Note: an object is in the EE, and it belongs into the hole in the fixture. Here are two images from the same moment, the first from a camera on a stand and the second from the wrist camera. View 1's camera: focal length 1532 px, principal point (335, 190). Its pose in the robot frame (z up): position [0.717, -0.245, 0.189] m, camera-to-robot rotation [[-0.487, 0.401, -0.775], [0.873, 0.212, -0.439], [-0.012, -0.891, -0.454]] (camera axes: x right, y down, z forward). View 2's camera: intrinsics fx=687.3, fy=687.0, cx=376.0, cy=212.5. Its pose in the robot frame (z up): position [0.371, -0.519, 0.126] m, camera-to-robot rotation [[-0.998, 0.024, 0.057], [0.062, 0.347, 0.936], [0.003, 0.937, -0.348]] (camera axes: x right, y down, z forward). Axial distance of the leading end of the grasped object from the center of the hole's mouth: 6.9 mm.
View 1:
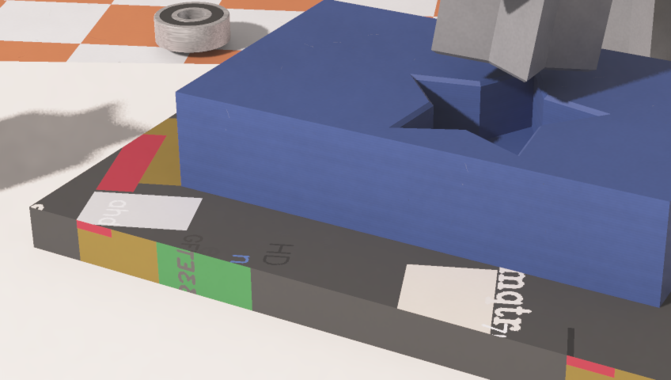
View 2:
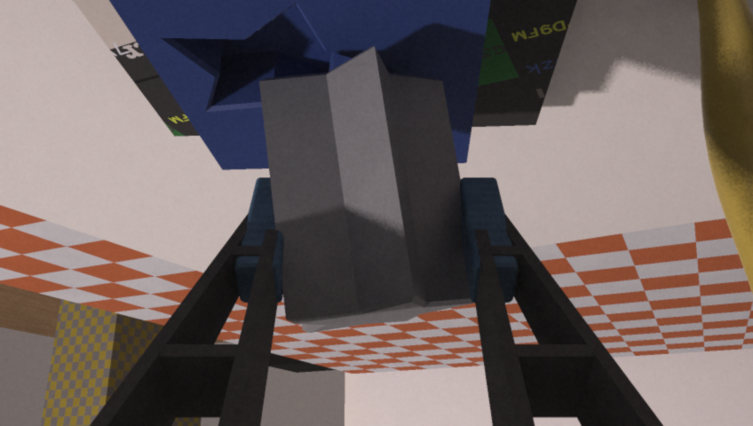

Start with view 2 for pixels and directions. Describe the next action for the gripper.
Swing the object's back end 9 degrees to the left and 5 degrees nearer to the camera, pivoting on its leading end. Twist it 2 degrees anticlockwise, as seen from its back end. Shift the object 15.7 mm to the left and 6.0 mm further from the camera. Then guide it straight in.
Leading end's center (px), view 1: (508, 54)
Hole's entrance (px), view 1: (492, 106)
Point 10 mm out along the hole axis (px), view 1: (494, 67)
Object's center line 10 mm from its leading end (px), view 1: (516, 16)
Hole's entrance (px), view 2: (279, 75)
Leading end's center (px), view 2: (346, 90)
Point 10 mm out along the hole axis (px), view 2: (277, 112)
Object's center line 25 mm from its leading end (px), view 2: (361, 195)
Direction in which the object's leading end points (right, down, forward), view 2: [-0.14, -0.96, 0.24]
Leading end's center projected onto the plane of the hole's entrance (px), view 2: (346, 64)
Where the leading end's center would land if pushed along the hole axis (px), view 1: (507, 80)
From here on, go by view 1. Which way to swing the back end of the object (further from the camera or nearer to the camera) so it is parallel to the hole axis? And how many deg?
5 degrees nearer
